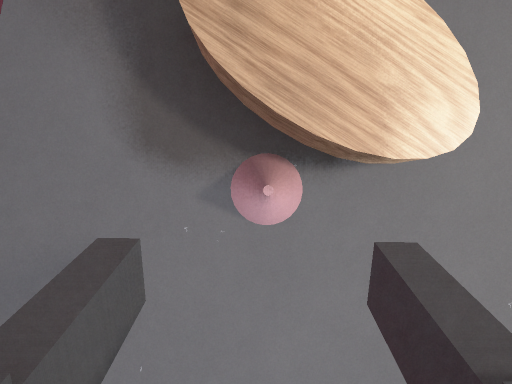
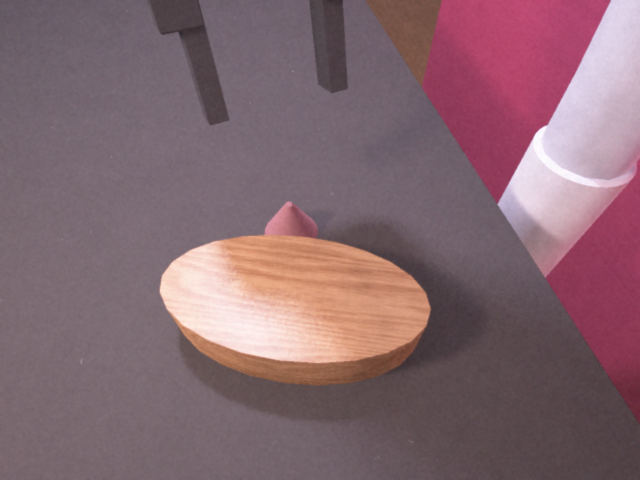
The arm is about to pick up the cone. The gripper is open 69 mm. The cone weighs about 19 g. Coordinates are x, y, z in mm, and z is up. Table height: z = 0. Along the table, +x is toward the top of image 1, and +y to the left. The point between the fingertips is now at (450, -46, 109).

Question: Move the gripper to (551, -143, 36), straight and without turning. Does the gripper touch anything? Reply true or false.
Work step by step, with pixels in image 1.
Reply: Path of the gripper's tip: (256, 270) to (446, 37)
Height above the table: 109 mm to 36 mm
After 140 mm, a finger hits the oval block at (336, 74).
Answer: true
